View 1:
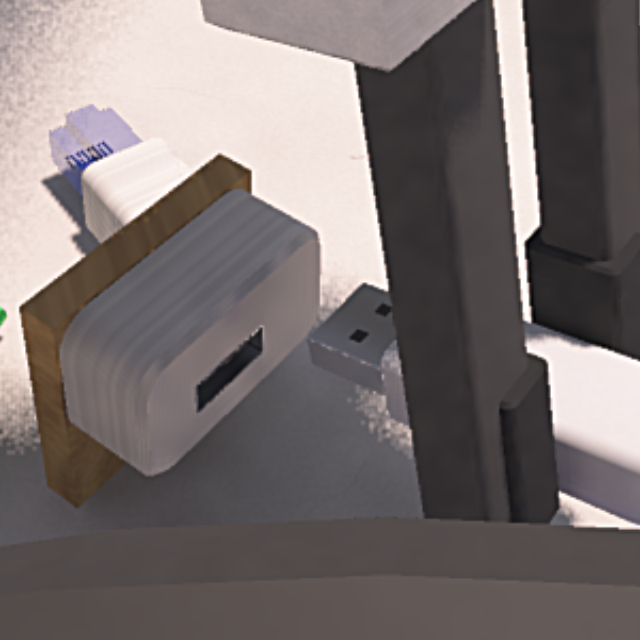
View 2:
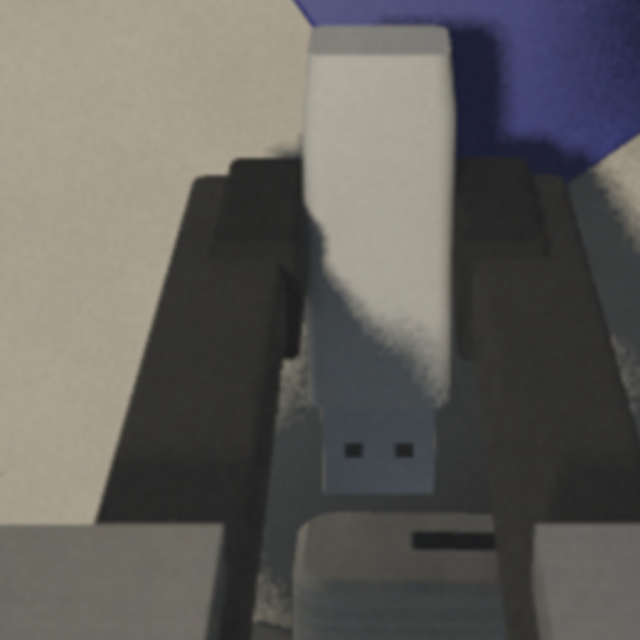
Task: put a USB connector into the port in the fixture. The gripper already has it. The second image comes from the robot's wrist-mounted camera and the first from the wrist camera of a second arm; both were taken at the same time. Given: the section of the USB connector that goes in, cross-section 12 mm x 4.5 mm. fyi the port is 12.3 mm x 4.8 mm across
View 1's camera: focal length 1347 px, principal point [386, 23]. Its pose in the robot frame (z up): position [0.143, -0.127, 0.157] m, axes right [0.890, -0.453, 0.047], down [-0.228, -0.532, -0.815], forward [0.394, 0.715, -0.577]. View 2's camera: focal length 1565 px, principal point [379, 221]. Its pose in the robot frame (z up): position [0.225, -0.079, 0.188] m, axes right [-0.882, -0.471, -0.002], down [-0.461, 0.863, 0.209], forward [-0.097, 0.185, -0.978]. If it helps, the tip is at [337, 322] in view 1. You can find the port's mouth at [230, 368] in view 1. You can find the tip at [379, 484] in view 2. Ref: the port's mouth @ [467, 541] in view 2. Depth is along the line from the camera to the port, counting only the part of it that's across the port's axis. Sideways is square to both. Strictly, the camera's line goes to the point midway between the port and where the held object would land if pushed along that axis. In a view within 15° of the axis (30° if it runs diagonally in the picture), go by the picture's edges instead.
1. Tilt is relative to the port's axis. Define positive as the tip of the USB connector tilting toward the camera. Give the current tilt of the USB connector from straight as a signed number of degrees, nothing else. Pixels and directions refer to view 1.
-9
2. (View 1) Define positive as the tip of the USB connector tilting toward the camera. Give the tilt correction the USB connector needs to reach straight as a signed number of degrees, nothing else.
9
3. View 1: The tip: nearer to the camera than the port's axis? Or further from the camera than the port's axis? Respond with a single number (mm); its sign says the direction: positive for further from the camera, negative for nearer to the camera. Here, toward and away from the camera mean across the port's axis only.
1.0
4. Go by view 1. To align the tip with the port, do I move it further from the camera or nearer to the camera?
nearer
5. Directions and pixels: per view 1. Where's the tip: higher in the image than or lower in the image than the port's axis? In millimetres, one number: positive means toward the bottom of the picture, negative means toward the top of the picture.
-11.6
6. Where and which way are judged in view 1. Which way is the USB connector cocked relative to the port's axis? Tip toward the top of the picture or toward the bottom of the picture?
down
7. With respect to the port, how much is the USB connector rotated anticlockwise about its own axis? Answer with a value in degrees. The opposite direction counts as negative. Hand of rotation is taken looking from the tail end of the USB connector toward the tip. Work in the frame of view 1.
0
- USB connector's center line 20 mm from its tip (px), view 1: [472, 375]
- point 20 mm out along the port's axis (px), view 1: [357, 449]
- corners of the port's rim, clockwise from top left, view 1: [197, 386], [262, 326], [262, 351], [198, 411]
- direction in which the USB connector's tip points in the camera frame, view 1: [-0.81, -0.19, 0.55]
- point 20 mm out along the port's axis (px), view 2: [472, 371]
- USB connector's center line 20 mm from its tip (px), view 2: [379, 319]
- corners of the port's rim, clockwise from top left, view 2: [413, 532], [520, 533], [523, 550], [414, 549]
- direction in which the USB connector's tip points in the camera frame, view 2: [0.00, 0.92, 0.40]
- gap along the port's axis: 9.0 mm
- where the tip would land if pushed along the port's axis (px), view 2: [378, 561]
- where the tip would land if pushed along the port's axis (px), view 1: [281, 289]
